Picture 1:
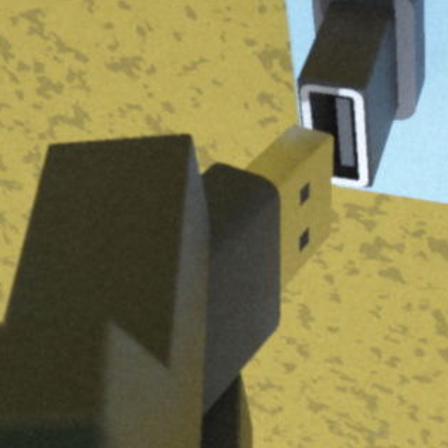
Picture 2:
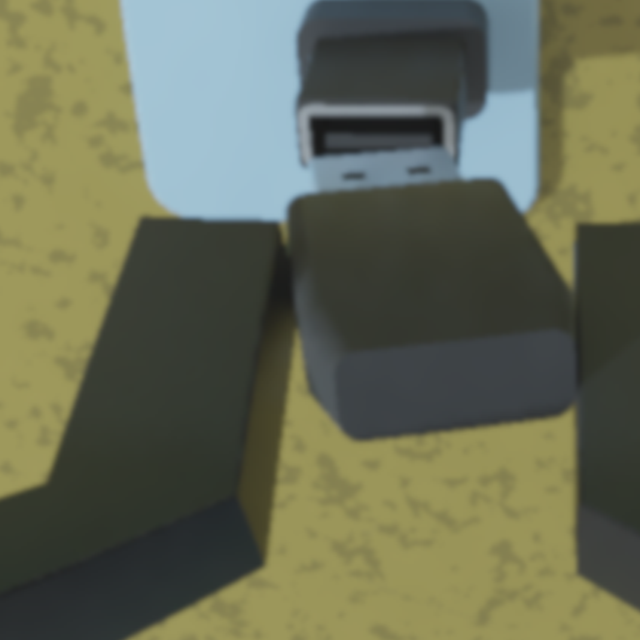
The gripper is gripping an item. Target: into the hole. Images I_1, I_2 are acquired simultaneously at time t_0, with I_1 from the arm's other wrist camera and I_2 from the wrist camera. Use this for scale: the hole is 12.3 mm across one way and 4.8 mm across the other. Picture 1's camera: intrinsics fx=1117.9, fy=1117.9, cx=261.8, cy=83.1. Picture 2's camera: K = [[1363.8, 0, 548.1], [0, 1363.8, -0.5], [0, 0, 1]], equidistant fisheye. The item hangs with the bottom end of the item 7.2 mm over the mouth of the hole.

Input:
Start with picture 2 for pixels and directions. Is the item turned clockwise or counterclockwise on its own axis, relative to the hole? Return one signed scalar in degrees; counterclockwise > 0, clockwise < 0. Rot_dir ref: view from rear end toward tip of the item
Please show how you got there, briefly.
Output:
Across its tip, its midline runs from (309, 183) to (449, 171)
Matched to the hole, that would run from (309, 183) to (449, 171)
So it's rolled about 0°
Final answer: 0
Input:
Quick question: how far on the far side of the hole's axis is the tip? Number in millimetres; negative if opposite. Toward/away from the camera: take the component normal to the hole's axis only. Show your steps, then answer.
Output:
Picture 2: tip at (380, 177), hole at (376, 137)
Picture 1: tip at (312, 179), hole at (334, 137)
Let g be the gap along the axis, d the offset away from picture 2's camera, and s the offset to the right in picture 2
s ≈ 1.0 mm
In picture 2 it looks 3.3 mm out along the axis: 0.51 g + 0.86 d - 0.01 s = 3.3
In picture 1 it looks 4.7 mm out along the axis: 0.74 g - 0.05 d - 0.67 s = 4.7
Solving: g = 7.2 mm, d = -0.4 mm
Final answer: -0.4
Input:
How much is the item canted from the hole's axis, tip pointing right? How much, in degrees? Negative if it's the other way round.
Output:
-10
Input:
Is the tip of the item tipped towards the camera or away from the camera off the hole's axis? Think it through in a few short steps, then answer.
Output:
Tip at (380, 177)
30 mm back along its center line: (433, 323)
If it were straight, that would be at (333, 412)
The difference has a component of 91.9 px towards the camera
At about 11.52 px/mm, that's 91.9 / 11.52 = 8.0 mm
Its rear end leans asin(8.0 / 30) = 15° that way, so its tip points away from the camera
Final answer: Away
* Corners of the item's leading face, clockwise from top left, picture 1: (293, 121), (334, 134), (331, 236), (292, 222)
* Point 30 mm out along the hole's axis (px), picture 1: (243, 383)
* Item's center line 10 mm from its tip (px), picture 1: (259, 233)
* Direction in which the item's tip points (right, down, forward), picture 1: [0.52, -0.43, 0.74]
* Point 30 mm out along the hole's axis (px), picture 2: (331, 347)
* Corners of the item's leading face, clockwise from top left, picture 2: (307, 158), (448, 146), (450, 195), (311, 208)
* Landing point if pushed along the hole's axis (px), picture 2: (388, 134)
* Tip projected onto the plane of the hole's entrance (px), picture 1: (331, 129)
